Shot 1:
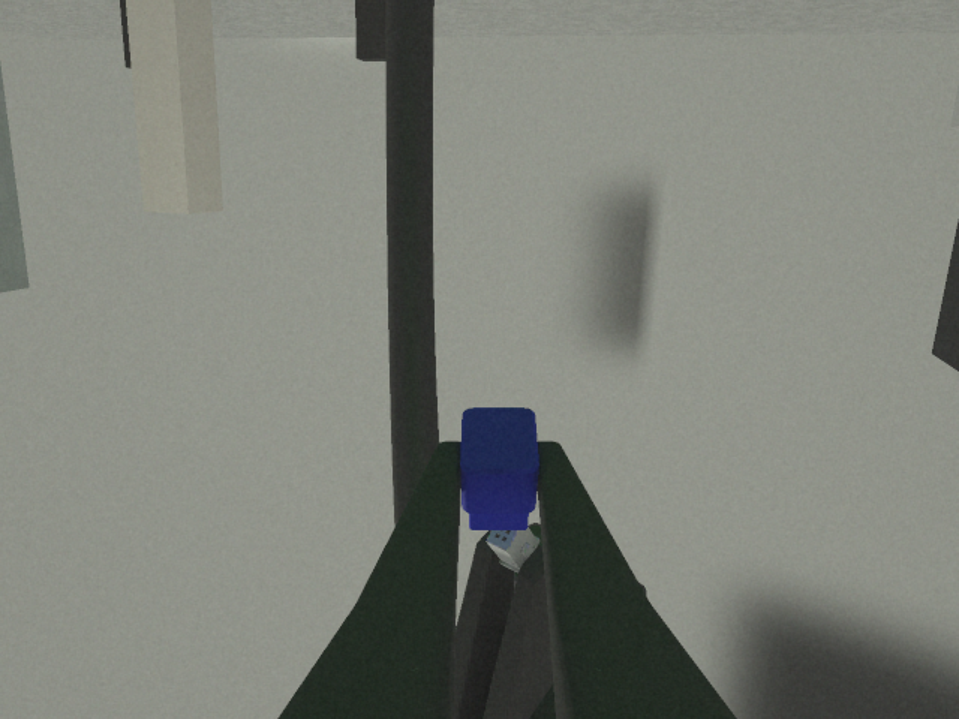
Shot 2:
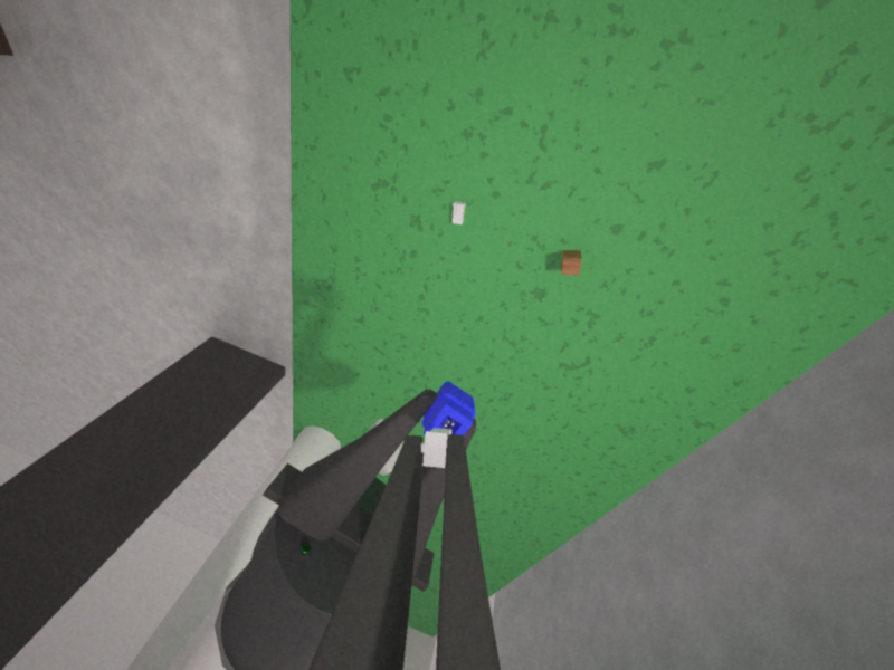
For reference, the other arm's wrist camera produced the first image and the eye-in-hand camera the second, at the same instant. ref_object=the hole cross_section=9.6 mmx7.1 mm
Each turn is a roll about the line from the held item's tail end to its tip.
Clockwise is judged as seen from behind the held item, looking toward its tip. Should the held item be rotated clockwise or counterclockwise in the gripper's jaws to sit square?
counterclockwise
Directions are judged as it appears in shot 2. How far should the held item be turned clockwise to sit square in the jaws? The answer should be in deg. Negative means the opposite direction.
-6
